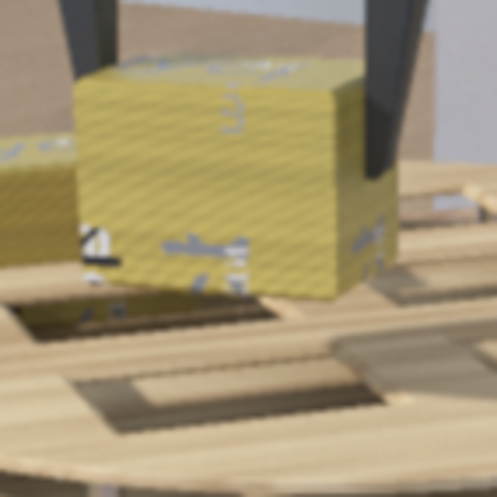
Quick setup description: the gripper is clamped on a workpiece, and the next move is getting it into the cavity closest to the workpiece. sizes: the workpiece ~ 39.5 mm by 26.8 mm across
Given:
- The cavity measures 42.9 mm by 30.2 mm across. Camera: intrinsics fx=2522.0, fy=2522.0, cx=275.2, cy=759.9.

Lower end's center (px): (243, 273)
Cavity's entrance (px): (233, 387)
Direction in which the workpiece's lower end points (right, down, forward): [0.02, 0.91, 0.41]
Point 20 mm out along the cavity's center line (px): (230, 256)
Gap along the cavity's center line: 17.7 mm
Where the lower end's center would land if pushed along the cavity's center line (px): (245, 389)

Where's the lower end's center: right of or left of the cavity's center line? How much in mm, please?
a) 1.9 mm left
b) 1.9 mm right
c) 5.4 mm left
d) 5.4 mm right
b

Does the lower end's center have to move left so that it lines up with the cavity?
Yes

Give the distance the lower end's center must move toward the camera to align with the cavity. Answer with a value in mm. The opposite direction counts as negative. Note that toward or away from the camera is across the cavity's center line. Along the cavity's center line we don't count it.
-1.0

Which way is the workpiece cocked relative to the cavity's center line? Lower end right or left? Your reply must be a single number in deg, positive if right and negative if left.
0

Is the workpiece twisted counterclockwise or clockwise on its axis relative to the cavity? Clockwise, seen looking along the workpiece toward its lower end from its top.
Clockwise
